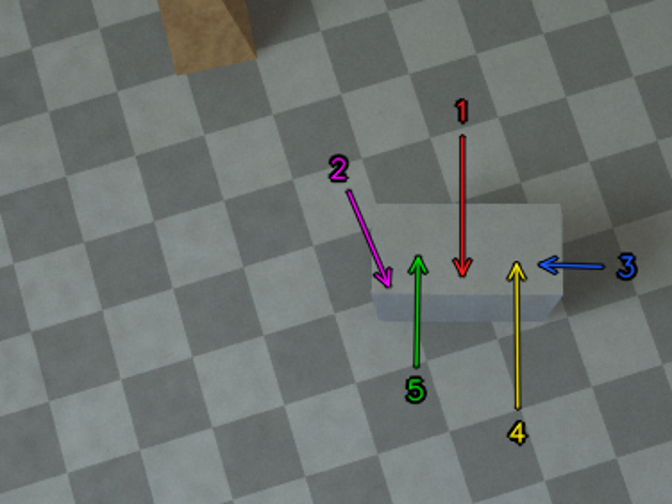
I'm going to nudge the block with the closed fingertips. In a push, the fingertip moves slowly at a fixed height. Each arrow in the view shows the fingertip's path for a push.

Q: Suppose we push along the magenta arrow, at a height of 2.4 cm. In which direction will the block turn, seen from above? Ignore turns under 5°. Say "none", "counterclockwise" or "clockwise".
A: counterclockwise
